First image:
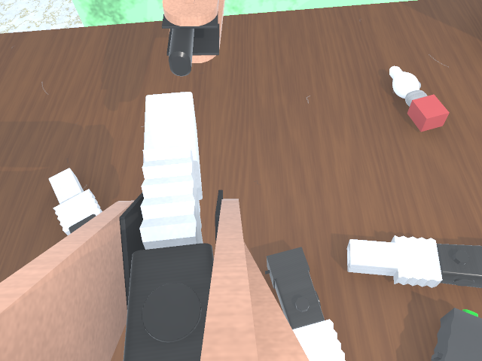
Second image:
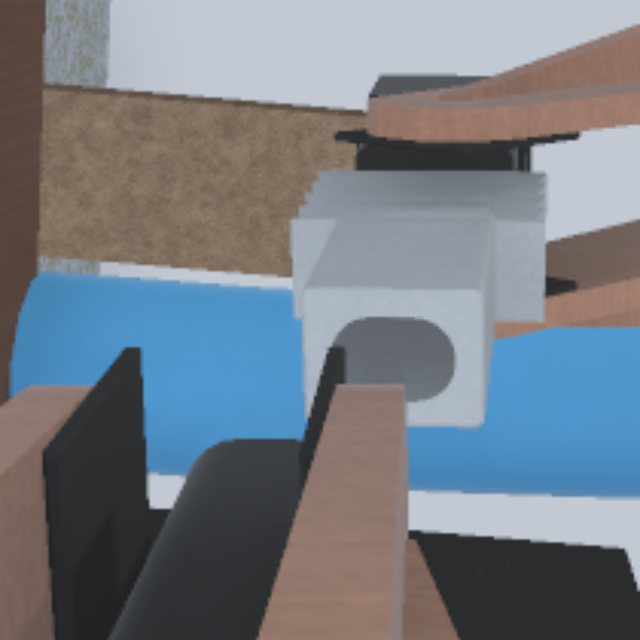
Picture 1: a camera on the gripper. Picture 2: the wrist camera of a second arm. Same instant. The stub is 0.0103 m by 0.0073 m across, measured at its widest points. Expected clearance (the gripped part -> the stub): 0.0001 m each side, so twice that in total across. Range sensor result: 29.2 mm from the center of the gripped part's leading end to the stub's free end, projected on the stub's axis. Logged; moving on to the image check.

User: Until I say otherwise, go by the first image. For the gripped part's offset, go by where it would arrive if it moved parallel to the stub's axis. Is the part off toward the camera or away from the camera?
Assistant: toward the camera

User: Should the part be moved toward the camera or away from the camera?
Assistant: away from the camera

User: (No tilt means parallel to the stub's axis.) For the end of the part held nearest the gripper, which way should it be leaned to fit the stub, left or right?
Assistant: left

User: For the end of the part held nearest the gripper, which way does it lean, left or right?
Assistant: right

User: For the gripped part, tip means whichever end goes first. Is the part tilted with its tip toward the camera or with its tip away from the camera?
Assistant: It's tilted 5° with its tip away from the camera.

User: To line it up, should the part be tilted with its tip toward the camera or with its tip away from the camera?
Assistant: Tilt it 5° with its tip toward the camera.

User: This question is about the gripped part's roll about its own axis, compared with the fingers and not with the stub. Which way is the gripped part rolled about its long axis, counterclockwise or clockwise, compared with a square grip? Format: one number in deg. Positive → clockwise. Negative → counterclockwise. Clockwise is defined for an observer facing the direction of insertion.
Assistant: 0
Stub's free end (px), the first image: [179, 66]
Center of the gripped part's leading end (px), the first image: [172, 114]
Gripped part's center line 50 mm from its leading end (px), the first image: [177, 285]
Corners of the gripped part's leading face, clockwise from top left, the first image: [145, 94], [192, 90], [197, 132], [155, 136]
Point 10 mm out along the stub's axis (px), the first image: [177, 86]
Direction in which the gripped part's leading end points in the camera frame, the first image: [-0.13, -0.78, 0.62]
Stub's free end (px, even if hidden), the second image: [267, 487]
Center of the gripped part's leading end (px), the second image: [392, 359]
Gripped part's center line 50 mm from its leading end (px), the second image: [436, 203]
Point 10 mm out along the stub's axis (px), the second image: [282, 440]
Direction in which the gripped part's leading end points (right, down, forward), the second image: [-0.08, 0.34, -0.94]
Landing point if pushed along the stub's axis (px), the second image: [380, 474]
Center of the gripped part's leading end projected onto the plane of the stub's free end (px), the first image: [179, 47]

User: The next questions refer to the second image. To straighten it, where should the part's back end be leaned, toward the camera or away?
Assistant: It should be leaned away from the camera.

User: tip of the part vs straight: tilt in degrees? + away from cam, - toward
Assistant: +7°
